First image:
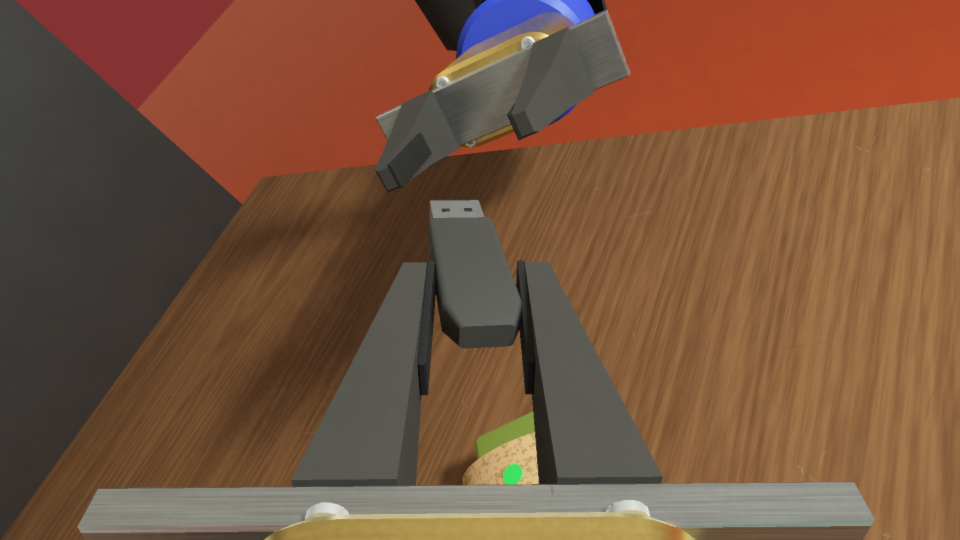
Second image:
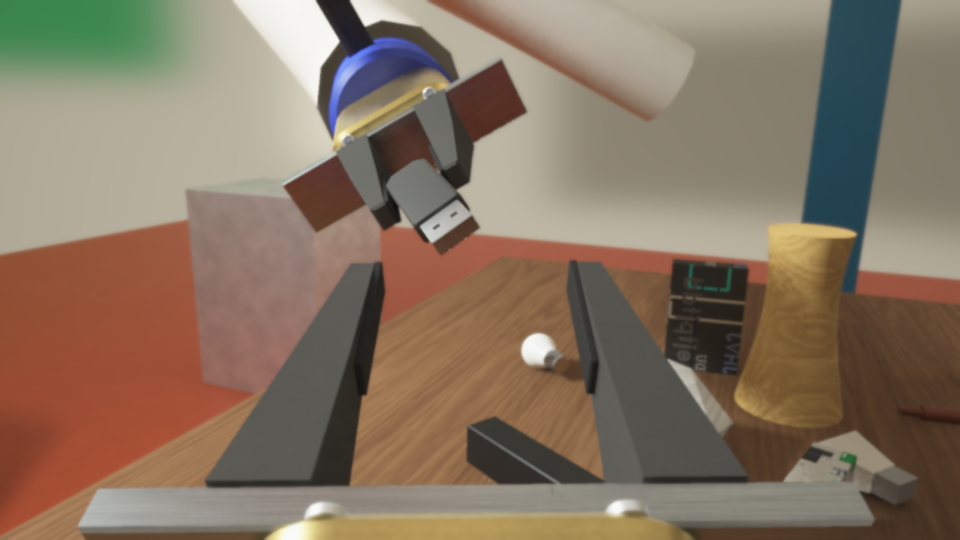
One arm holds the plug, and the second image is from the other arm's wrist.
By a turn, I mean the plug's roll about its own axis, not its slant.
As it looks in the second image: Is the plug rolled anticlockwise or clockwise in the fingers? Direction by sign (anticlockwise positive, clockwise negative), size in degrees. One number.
3

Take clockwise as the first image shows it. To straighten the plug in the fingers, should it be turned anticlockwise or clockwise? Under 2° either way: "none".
Anticlockwise
